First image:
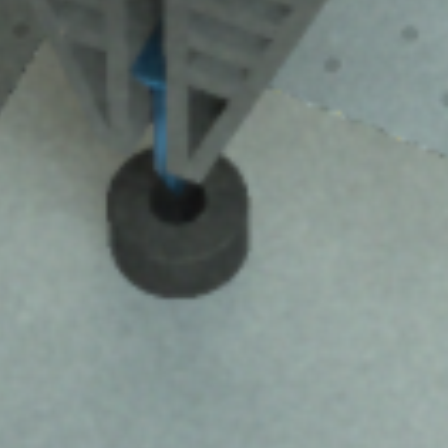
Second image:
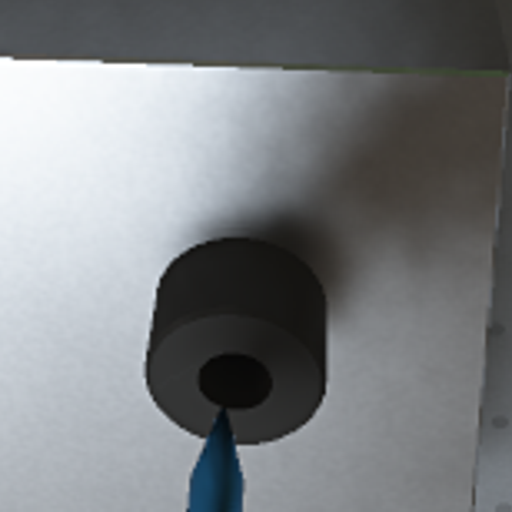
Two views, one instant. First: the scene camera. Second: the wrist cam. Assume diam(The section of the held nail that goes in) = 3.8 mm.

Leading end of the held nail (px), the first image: (177, 195)
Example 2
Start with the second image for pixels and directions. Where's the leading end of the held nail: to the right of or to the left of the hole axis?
Left
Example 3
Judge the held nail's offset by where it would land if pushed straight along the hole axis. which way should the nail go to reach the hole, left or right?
right
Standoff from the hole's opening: 0.22 cm
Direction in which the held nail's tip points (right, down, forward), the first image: [0.01, 0.49, 0.87]
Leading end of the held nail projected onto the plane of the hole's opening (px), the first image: (178, 207)
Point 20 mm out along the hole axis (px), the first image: (170, 88)
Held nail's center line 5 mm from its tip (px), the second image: (217, 472)
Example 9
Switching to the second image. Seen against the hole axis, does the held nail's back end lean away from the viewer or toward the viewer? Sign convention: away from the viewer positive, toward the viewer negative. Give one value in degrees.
0
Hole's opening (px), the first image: (177, 200)
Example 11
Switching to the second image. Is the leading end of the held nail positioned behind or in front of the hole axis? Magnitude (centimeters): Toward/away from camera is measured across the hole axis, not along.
Behind, 0.05 cm
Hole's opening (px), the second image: (234, 381)
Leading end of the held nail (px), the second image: (223, 410)
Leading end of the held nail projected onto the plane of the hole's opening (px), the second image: (225, 385)
